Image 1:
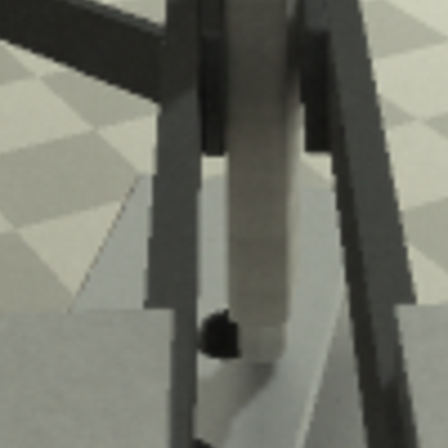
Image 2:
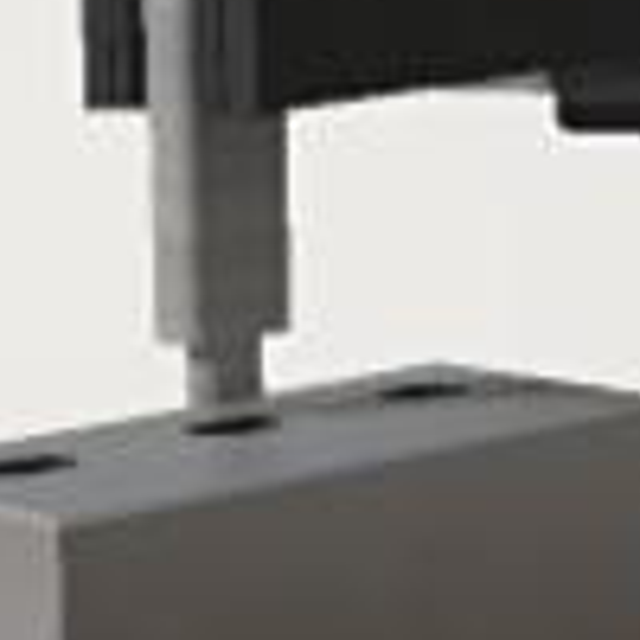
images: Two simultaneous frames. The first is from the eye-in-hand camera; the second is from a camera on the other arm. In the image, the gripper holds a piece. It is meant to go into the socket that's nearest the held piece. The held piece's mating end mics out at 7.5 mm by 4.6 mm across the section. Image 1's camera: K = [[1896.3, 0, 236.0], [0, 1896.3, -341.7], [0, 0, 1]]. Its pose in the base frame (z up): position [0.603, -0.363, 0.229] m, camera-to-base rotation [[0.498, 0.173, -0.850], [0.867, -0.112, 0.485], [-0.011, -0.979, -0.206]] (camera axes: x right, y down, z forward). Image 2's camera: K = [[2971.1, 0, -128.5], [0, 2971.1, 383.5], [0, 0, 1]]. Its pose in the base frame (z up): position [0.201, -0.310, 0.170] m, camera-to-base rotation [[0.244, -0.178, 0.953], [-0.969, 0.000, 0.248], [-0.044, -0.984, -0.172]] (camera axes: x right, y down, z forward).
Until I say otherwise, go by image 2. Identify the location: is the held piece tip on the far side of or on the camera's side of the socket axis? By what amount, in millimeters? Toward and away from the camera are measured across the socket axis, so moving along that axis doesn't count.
far side, 5 mm

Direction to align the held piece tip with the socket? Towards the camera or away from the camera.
towards

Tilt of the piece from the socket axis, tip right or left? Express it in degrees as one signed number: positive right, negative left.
0

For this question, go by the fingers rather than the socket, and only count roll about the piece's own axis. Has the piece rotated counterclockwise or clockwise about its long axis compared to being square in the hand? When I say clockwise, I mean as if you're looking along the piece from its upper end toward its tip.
clockwise
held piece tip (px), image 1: (265, 342)
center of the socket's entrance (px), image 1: (228, 334)
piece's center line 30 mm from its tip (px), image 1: (262, 63)
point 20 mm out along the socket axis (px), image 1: (225, 153)
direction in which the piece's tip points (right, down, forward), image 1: [0.01, 0.98, 0.20]
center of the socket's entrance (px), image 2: (234, 426)
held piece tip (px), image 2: (225, 400)
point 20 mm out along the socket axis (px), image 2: (229, 192)
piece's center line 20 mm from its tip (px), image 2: (219, 171)
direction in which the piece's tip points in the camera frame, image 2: [0.05, 0.98, 0.17]
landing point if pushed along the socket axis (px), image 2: (226, 415)
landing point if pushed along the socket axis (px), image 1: (265, 354)

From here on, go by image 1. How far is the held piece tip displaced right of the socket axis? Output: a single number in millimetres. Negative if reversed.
4

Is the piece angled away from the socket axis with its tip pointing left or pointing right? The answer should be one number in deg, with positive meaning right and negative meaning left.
0
